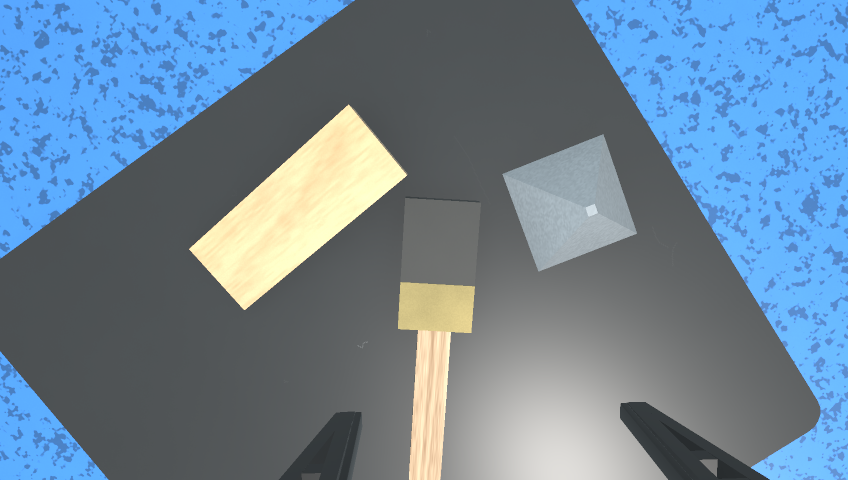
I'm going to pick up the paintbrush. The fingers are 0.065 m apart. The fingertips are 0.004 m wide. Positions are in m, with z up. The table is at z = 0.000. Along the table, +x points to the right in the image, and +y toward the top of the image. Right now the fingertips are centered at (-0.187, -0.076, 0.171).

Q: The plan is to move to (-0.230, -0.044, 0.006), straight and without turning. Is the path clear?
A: No.

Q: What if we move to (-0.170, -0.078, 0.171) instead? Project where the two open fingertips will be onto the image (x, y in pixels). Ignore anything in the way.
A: (427, 427) and (683, 418)

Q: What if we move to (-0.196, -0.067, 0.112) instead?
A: (350, 319) and (533, 313)
